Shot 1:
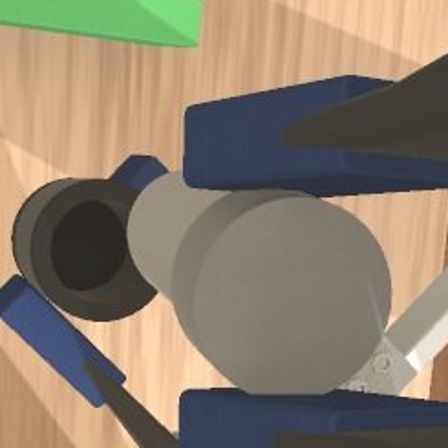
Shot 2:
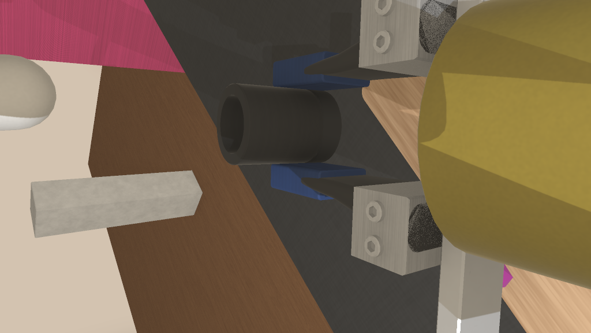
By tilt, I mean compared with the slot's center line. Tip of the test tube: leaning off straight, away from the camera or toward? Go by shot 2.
Away
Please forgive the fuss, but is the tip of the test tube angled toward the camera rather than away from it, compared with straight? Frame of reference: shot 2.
No
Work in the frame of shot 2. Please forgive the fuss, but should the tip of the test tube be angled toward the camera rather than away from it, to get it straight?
Yes
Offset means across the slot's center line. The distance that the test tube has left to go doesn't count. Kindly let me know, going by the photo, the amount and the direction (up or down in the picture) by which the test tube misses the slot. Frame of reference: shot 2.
Up, 7.3 mm
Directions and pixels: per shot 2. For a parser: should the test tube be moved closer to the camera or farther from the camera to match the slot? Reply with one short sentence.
It should be moved closer to the camera.
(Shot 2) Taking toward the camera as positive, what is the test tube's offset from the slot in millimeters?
-2.7 mm
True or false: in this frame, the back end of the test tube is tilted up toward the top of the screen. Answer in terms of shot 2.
False
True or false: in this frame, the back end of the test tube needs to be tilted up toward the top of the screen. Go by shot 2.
True
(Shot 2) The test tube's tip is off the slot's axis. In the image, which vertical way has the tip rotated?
Up
